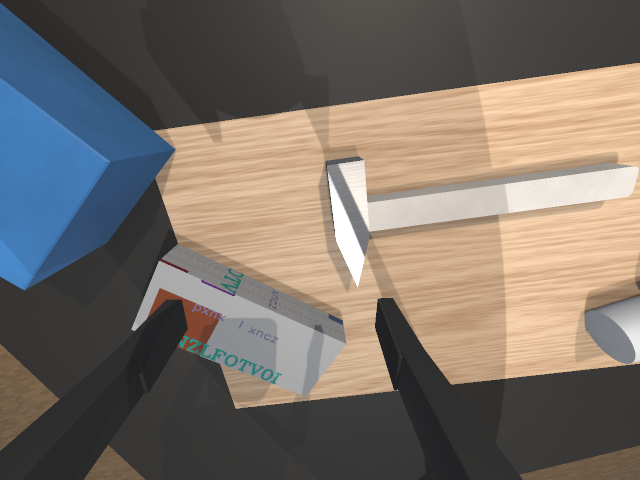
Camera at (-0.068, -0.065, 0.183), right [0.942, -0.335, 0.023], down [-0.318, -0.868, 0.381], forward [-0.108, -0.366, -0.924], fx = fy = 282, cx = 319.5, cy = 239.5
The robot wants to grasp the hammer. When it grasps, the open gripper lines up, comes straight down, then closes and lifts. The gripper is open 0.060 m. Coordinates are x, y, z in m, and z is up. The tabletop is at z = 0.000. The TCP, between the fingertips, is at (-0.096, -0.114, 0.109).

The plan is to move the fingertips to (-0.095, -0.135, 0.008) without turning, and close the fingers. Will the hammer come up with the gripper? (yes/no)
no

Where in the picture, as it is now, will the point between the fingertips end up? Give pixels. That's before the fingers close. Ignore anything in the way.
(309, 243)

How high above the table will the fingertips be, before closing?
0.008 m
